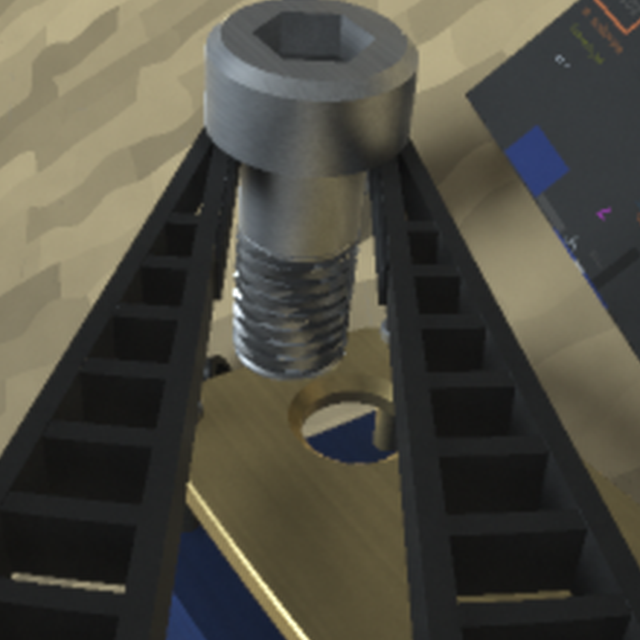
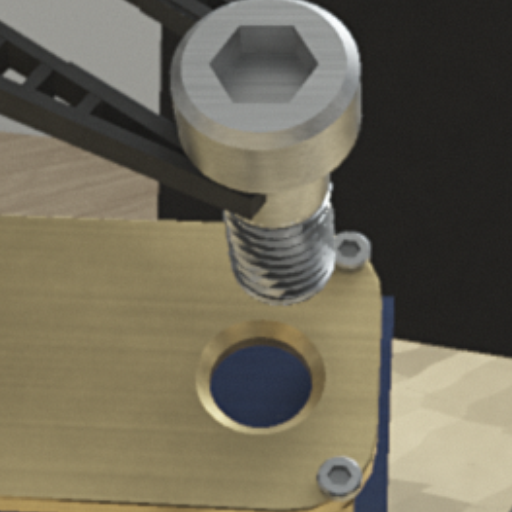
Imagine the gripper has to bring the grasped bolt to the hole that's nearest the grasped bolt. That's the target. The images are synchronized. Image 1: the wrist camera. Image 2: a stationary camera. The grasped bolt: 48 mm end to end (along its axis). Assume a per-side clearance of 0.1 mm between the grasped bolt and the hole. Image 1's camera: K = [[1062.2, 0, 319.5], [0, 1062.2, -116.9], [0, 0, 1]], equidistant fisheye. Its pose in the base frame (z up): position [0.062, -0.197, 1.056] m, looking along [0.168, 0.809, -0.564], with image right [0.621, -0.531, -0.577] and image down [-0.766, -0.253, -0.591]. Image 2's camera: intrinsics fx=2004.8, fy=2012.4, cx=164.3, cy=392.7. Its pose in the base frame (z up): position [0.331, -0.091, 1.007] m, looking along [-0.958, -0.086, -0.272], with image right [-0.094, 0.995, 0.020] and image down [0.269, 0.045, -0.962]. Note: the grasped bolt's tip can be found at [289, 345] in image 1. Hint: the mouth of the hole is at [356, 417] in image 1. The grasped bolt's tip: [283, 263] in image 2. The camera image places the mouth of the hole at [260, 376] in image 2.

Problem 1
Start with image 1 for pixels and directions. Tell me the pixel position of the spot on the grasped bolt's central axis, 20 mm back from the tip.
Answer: [298, 233]

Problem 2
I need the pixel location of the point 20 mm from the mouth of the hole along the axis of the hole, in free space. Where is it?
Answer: [366, 316]

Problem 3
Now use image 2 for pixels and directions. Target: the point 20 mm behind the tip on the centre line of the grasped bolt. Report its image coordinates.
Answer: [275, 188]

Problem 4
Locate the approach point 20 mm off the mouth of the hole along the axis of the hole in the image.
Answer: [258, 310]

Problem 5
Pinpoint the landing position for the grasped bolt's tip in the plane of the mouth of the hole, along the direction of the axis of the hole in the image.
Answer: [283, 318]

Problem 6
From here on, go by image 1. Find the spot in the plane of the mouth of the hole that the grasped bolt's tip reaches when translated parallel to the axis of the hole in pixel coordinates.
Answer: [285, 428]

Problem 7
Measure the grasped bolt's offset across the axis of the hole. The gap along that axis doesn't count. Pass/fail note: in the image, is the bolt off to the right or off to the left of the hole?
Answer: Off to the left

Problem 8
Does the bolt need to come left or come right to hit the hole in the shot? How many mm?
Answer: Right, 10.3 mm

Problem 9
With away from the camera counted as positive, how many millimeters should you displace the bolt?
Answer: 3.5 mm

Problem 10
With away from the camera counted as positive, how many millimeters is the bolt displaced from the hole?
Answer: -3.5 mm

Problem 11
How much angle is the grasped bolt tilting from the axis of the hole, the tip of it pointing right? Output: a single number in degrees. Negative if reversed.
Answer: -1

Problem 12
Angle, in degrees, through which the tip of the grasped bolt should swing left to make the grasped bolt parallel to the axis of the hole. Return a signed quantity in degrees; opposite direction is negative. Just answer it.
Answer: -1

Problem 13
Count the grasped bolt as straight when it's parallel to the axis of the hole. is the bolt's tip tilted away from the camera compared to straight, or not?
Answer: yes
